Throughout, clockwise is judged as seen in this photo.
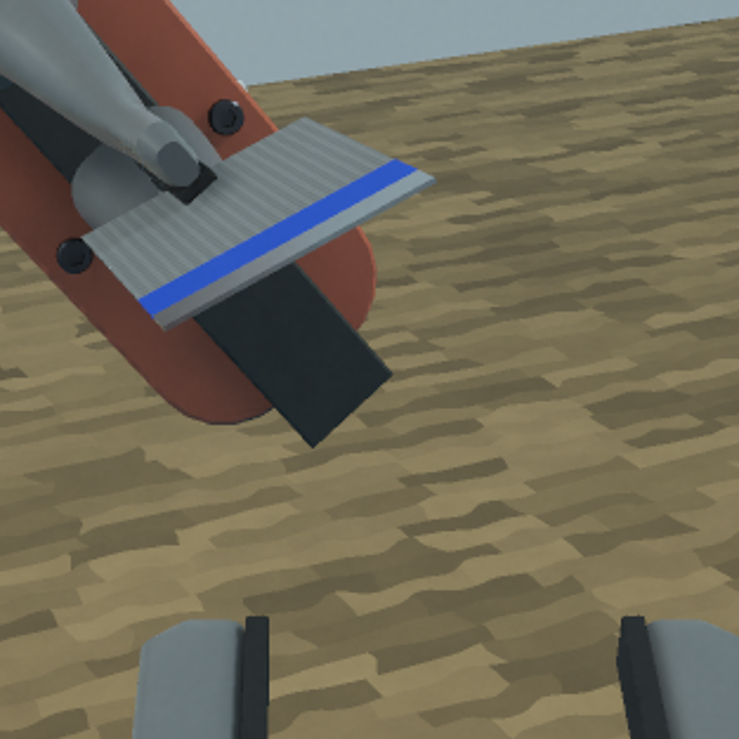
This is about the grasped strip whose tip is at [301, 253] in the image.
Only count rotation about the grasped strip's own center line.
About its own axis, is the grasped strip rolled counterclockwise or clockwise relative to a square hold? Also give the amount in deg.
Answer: 14 degrees clockwise
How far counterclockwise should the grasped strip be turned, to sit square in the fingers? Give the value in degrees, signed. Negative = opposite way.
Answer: 14
